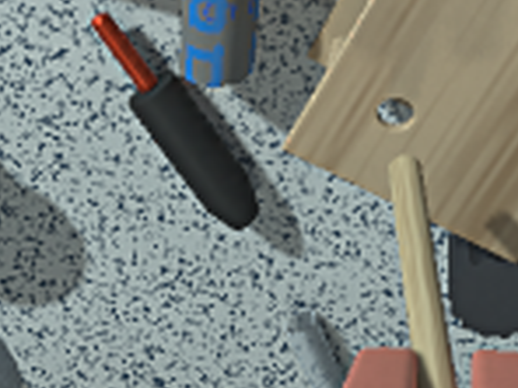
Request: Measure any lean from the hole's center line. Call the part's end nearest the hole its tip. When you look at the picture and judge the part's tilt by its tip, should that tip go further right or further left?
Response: The tip should go further right.
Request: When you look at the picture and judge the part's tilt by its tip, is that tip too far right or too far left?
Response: The tip is too far left.
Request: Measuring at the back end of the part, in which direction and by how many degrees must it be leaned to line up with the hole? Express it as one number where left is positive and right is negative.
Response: +10°
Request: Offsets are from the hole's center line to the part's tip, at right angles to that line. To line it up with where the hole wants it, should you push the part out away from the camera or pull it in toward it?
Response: Pull in
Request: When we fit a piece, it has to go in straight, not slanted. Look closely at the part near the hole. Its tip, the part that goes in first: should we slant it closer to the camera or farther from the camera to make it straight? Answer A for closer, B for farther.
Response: B
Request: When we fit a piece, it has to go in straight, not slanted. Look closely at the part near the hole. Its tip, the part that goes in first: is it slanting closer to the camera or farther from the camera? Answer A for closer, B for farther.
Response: A
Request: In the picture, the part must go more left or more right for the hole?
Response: More left
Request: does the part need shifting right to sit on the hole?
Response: no
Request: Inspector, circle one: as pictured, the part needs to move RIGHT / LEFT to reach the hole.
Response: Left
